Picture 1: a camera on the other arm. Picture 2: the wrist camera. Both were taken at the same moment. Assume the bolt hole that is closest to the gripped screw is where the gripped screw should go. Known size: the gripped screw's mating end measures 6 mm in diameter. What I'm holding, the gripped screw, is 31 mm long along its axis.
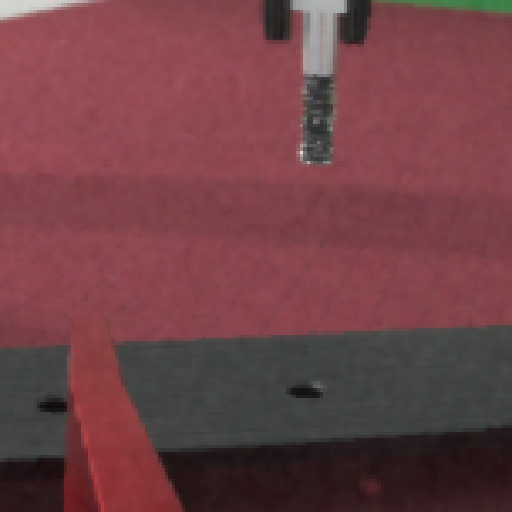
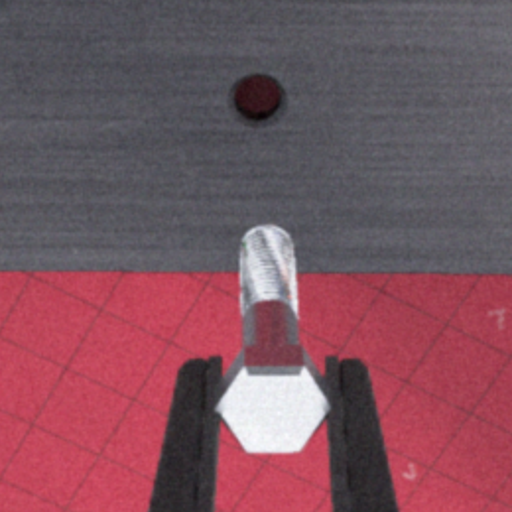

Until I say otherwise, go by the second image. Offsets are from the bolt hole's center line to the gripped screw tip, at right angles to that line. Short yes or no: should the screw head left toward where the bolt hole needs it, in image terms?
Yes
